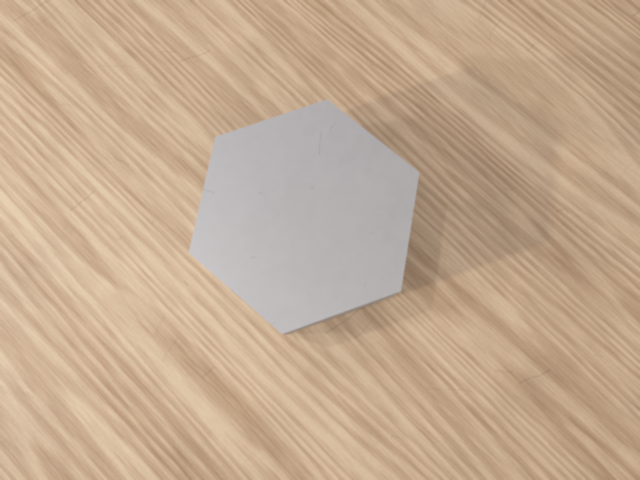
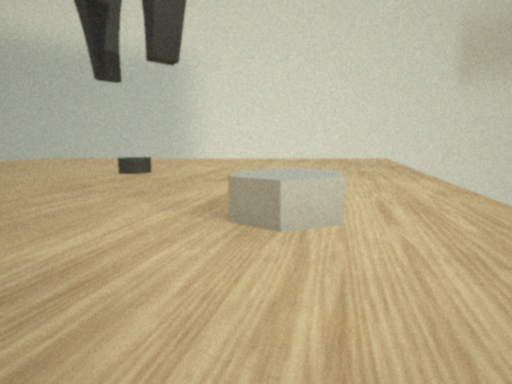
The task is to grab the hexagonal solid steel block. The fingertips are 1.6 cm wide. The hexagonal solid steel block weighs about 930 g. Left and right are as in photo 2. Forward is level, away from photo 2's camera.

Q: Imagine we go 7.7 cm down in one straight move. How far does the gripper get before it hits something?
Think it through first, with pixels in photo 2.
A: Path of the gripper's tip: [132, 73] to [140, 194]
Height above the table: 9.3 cm to 1.5 cm
Nothing is in the way.
Answer: All the way
